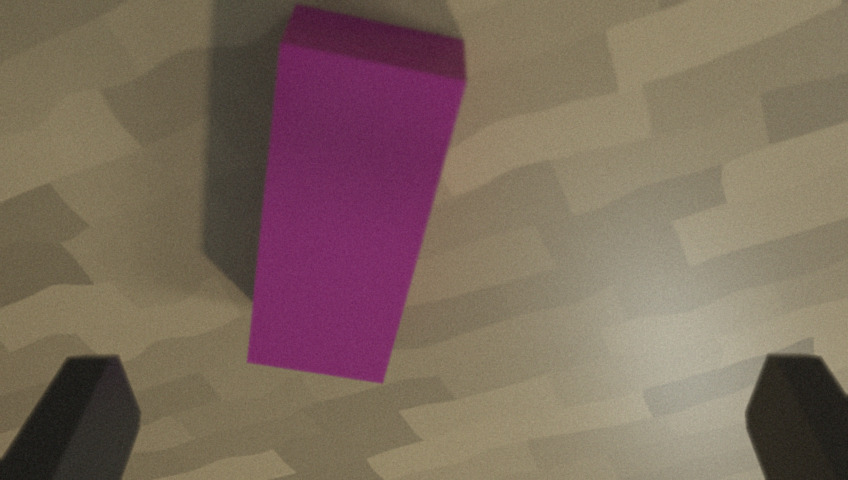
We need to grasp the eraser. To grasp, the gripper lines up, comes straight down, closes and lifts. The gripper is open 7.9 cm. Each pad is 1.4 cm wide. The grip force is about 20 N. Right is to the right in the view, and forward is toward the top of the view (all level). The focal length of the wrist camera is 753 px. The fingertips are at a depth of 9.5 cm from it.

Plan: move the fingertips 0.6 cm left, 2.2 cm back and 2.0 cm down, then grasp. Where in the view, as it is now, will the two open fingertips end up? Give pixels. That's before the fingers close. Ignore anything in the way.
(164, 377) and (640, 377)

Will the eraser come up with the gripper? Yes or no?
No
